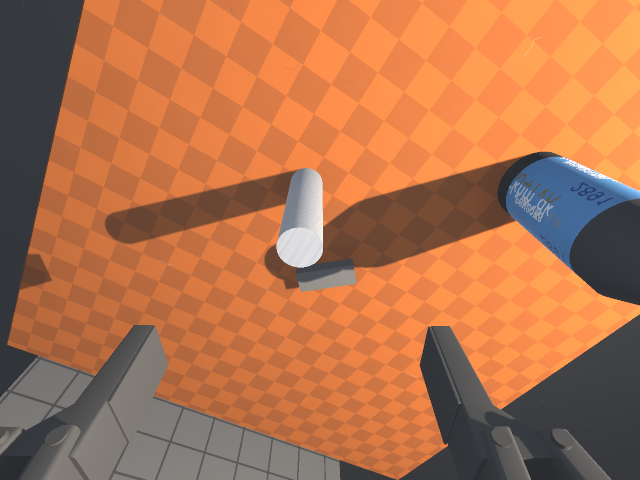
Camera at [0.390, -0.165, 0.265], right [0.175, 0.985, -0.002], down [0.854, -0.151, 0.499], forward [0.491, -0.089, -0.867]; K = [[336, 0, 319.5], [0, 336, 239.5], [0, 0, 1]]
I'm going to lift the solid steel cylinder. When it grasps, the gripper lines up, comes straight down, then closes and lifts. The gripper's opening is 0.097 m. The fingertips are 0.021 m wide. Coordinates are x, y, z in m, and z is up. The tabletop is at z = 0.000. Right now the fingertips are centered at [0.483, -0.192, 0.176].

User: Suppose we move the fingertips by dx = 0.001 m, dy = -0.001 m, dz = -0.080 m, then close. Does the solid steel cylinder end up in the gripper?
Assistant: Yes.

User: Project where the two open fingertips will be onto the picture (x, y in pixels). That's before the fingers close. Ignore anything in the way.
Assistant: [217, 239] and [384, 240]

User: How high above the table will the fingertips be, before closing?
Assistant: 0.096 m

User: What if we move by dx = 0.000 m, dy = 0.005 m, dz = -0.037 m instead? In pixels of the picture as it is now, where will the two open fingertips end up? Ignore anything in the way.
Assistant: [204, 283] and [412, 284]

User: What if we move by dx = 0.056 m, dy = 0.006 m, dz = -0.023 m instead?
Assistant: [237, 385] and [426, 386]
